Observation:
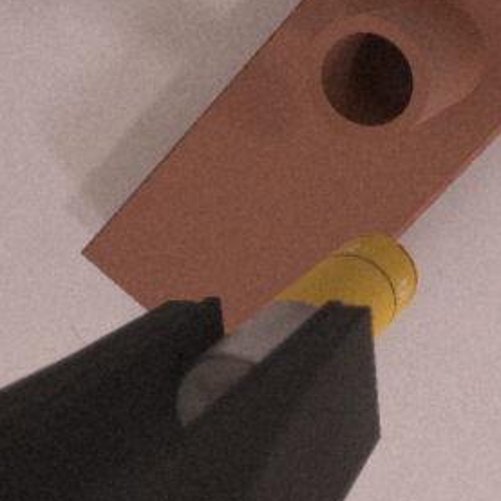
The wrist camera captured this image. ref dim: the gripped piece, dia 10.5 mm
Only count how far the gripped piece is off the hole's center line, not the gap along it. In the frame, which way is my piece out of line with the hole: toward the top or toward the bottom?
bottom
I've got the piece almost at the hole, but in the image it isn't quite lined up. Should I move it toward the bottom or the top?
top
